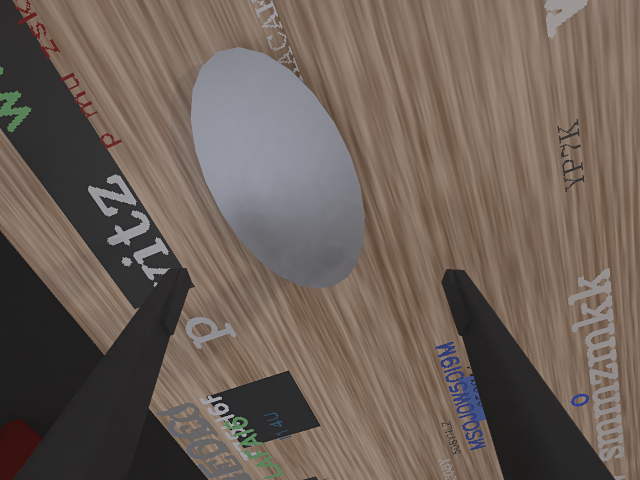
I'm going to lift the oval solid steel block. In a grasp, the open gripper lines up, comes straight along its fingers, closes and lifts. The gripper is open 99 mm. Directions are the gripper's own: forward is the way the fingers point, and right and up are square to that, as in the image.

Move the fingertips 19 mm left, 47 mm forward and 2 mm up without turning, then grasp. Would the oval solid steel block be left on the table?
Yes.

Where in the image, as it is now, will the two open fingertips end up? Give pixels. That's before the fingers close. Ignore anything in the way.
(175, 196) and (380, 197)

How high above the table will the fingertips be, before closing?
33 mm

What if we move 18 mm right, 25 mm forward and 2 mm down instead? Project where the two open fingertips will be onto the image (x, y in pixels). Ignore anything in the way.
(246, 234) and (468, 235)

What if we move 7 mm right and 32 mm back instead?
(185, 350) and (491, 350)

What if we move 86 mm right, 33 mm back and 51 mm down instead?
(401, 412) and (632, 412)
